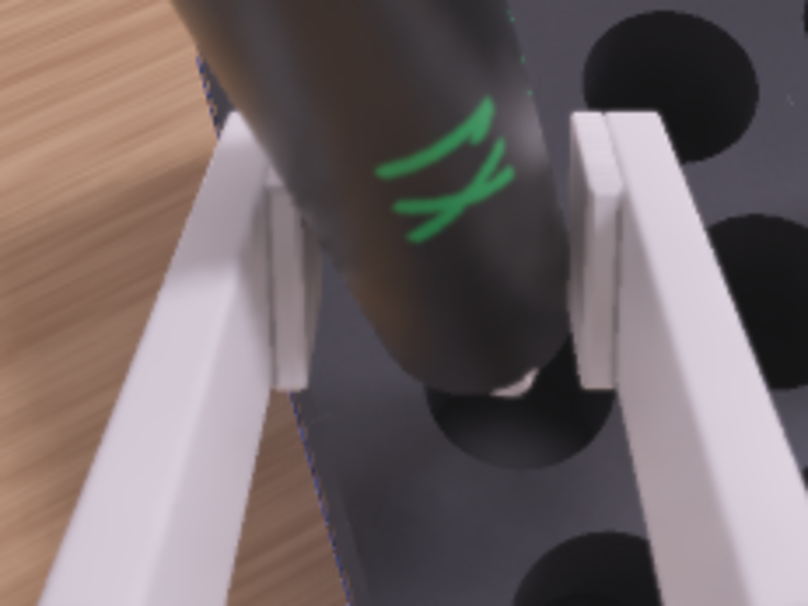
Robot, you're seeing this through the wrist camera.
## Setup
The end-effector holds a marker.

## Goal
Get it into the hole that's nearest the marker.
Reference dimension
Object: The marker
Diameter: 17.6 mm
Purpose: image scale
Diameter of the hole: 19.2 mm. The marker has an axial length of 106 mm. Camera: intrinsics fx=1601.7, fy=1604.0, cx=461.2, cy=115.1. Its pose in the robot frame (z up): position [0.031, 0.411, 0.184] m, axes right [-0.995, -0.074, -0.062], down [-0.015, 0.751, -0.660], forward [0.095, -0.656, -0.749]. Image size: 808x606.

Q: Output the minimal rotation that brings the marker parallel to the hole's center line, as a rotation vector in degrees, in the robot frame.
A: [2, -9, 2]
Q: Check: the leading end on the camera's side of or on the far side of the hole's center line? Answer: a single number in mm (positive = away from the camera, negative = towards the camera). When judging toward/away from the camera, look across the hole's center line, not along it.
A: -2
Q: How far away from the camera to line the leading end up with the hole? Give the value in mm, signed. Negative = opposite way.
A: +2
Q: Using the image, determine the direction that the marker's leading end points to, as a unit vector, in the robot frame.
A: [-0.08, -0.25, -0.97]
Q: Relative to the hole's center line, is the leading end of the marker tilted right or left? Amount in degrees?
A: right, 9°
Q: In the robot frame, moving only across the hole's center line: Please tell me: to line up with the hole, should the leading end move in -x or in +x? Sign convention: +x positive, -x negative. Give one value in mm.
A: 0
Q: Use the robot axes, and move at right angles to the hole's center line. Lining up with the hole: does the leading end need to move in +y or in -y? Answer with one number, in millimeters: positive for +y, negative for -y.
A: -2
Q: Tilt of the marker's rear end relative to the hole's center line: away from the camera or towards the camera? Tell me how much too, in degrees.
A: towards, 3°
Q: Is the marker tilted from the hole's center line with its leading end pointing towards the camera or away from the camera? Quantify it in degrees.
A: away, 3°
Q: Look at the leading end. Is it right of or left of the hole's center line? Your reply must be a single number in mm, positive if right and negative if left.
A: 0
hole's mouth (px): [519, 374]
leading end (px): [517, 391]
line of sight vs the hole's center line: 20°
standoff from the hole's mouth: 0 mm
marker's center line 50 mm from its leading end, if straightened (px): [545, 158]
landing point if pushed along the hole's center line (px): [517, 392]
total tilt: 10°
